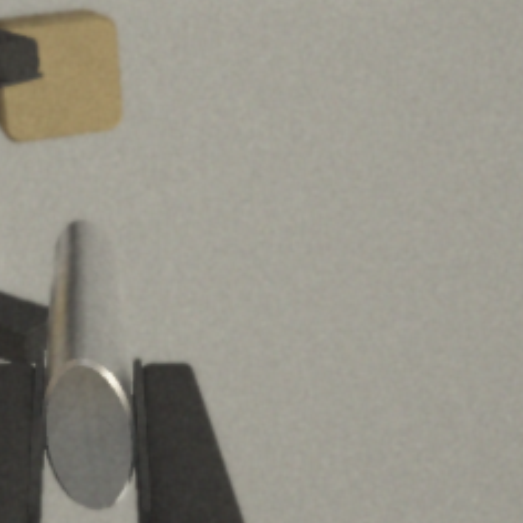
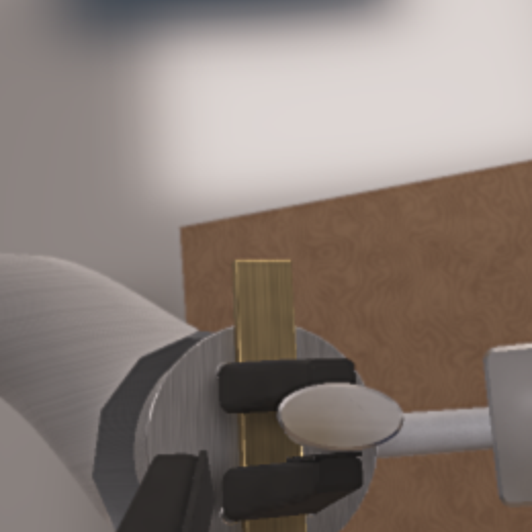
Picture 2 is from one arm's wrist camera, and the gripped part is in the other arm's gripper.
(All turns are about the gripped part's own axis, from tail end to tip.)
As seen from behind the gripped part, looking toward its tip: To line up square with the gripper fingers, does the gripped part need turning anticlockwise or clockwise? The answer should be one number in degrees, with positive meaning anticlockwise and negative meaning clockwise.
-7
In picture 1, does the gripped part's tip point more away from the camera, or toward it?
Away
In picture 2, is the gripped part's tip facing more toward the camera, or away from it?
Toward
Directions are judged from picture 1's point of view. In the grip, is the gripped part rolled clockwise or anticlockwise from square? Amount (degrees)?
Anticlockwise, 7°
